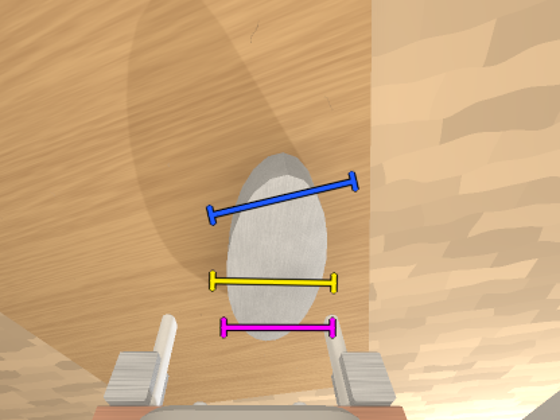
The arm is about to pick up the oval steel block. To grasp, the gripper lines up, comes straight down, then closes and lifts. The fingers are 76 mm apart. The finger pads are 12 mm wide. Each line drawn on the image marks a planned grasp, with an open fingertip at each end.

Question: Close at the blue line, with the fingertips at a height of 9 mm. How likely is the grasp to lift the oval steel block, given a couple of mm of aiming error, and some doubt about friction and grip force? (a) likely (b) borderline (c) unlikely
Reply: c
